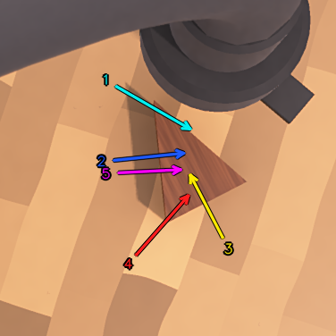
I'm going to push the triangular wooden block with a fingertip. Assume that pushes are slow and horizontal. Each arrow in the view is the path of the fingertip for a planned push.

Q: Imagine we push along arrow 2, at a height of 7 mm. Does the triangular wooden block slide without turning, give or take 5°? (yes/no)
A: no
